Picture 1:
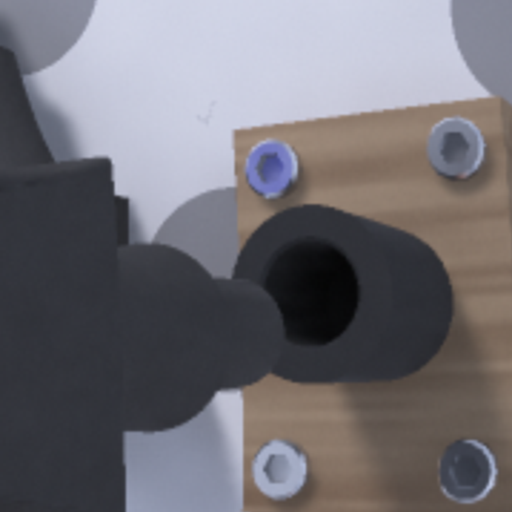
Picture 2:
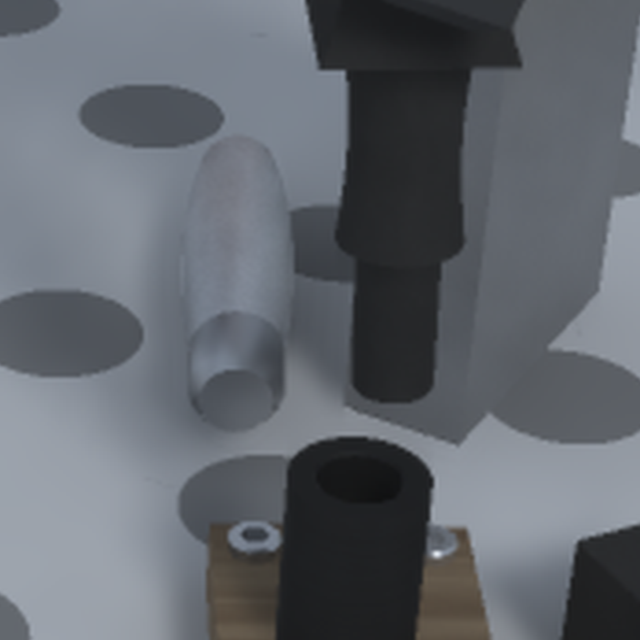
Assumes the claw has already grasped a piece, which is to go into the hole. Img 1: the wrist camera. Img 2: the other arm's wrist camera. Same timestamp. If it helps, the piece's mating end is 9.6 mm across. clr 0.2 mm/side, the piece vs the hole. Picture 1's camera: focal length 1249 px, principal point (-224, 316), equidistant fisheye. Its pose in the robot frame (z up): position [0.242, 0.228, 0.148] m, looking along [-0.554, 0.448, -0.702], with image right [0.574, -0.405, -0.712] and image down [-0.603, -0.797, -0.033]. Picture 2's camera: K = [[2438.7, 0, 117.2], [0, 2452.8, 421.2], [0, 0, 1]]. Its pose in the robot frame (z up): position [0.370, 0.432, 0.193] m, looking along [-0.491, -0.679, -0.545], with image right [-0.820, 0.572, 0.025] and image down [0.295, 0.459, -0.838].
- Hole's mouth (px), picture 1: (308, 293)
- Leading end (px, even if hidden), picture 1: (236, 333)
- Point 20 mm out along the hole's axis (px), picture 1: (222, 282)
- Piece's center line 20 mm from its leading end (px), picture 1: (137, 338)
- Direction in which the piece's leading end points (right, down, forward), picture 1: [0.69, -0.01, 0.73]
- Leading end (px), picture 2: (391, 384)
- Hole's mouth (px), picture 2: (360, 476)
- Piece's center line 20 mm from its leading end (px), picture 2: (400, 226)
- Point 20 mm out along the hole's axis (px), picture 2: (374, 328)
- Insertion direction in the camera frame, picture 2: [-0.02, 0.84, 0.55]
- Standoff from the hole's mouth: 10 mm
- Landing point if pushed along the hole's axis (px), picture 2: (384, 459)
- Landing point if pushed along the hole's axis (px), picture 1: (279, 335)
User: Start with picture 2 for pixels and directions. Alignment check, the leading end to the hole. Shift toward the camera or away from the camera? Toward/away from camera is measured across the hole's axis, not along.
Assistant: Toward
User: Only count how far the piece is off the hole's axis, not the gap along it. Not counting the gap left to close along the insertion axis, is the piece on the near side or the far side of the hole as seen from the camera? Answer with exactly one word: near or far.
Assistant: far
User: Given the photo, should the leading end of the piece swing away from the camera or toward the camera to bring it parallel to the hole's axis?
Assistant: Away
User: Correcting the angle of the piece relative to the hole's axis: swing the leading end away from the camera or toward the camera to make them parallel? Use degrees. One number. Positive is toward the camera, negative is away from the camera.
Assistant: -2
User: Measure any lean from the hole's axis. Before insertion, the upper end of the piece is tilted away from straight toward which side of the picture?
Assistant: Left
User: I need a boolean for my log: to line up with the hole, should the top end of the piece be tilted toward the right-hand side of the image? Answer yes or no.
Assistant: yes
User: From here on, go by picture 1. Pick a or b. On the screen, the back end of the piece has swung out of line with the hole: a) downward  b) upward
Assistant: a
